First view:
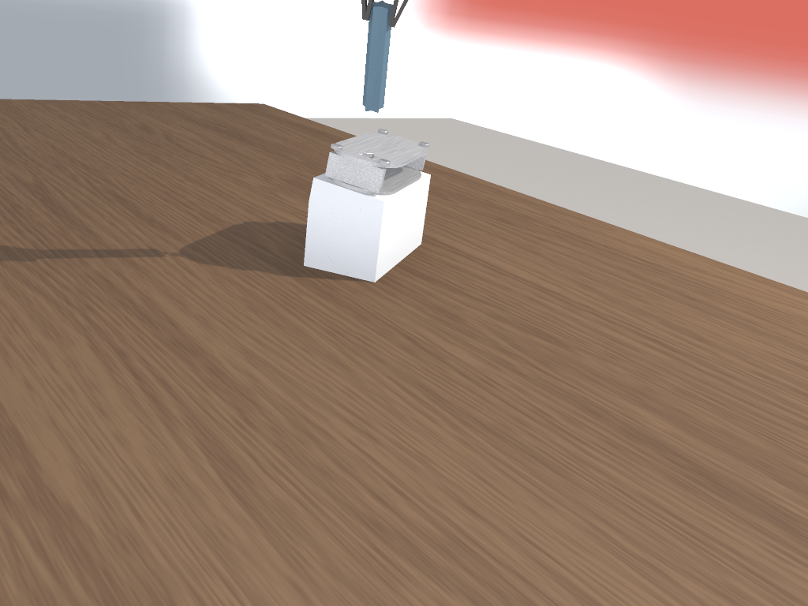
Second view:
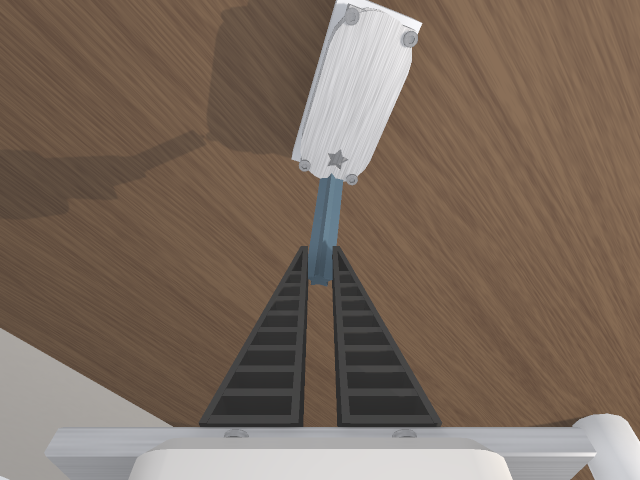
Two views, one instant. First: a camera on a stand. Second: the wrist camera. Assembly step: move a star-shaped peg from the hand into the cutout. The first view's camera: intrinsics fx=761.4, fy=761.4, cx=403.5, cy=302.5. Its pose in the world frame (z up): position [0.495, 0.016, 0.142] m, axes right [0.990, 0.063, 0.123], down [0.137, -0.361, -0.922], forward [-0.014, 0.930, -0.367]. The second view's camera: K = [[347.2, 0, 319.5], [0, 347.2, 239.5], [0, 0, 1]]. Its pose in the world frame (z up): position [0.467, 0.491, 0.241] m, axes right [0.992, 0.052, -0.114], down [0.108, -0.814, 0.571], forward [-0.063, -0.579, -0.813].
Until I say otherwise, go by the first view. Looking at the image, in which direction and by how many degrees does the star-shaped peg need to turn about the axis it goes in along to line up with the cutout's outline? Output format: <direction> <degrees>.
clockwise 18

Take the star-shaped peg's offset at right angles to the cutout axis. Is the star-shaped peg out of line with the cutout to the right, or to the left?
left

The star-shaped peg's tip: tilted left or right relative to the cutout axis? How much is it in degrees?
7° right

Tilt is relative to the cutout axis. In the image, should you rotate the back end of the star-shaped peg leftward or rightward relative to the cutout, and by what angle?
Rightward, 7°

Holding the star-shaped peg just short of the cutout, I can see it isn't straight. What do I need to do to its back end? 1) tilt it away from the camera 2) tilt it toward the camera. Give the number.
1

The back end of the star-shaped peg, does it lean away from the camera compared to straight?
No
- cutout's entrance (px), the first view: (369, 155)
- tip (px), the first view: (372, 108)
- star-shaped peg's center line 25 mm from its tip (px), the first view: (376, 62)
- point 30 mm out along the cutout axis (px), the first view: (381, 98)
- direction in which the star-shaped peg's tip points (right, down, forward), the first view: [-0.11, 0.74, 0.67]
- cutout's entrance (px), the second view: (336, 159)
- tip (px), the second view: (331, 181)
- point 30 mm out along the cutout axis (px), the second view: (339, 186)
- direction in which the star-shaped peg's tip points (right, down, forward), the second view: [0.11, -0.82, 0.56]
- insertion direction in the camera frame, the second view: [0.00, -0.60, 0.80]
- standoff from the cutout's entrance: 24 mm
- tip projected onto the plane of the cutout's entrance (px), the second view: (330, 160)
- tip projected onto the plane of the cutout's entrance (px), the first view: (362, 153)

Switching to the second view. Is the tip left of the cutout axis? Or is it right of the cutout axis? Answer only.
left

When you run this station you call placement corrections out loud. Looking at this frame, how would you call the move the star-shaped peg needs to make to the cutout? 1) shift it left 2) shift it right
2
